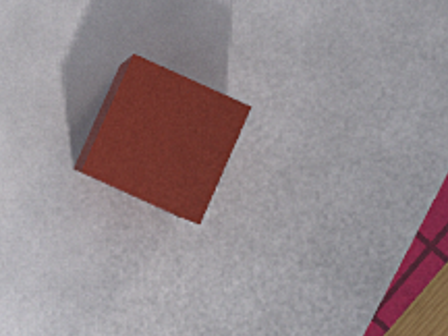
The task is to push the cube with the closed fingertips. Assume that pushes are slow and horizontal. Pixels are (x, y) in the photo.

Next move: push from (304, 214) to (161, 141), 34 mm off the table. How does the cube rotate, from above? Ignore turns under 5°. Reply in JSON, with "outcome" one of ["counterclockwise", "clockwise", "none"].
{"outcome": "none"}
